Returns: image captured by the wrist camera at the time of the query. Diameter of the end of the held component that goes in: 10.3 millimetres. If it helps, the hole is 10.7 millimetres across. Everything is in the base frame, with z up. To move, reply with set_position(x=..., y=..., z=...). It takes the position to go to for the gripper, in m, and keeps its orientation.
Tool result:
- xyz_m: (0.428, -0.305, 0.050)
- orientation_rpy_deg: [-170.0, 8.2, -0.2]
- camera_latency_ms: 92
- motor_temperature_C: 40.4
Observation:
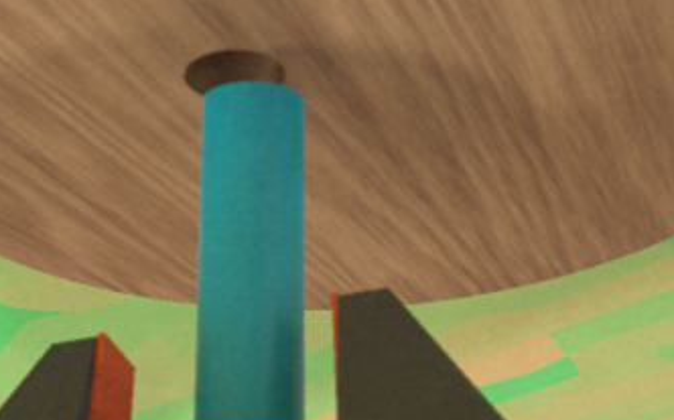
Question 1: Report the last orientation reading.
[-170.0, 8.2, -0.2]
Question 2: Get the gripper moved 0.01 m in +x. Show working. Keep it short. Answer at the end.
Now at (0.428, -0.305, 0.050)
Move by (0.010, 0.000, 0.000)
x: 0.428 + 0.010 = 0.438
y: -0.305 + 0.000 = -0.305
z: 0.050 + 0.000 = 0.050
Final answer: set_position(x=0.438, y=-0.305, z=0.050)
